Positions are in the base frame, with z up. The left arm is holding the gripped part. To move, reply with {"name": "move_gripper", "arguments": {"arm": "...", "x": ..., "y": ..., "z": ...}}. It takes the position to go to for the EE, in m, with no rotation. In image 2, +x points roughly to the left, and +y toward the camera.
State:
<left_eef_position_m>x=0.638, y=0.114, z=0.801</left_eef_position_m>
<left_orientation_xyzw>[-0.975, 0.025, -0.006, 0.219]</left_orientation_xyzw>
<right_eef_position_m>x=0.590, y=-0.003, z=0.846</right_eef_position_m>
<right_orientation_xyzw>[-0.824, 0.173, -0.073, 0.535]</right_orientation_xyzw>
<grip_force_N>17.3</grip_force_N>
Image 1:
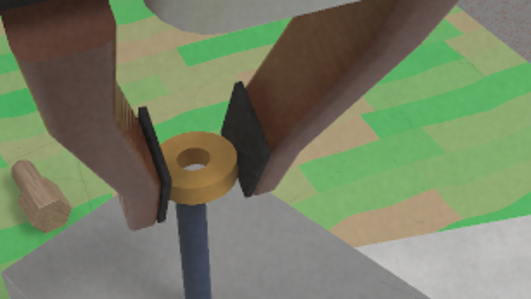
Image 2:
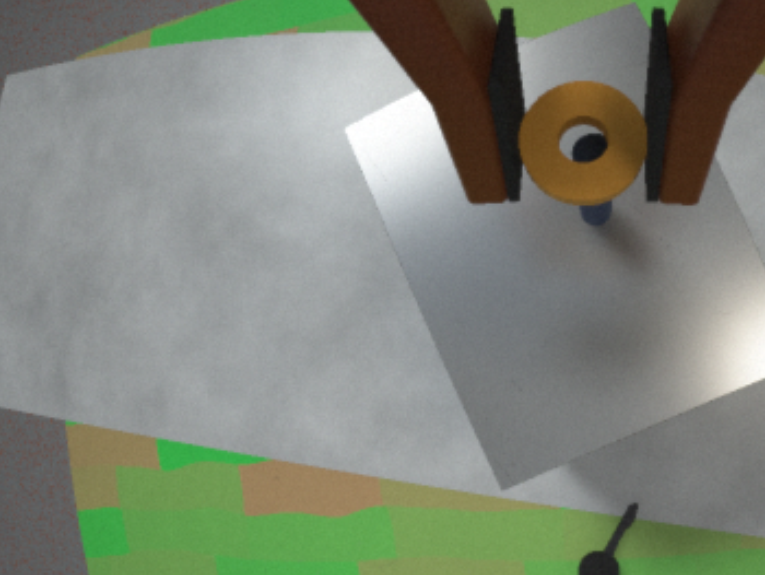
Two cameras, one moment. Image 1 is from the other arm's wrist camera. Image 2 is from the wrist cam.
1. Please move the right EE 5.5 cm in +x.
{"name": "move_gripper", "arguments": {"arm": "right", "x": 0.645, "y": -0.003, "z": 0.846}}
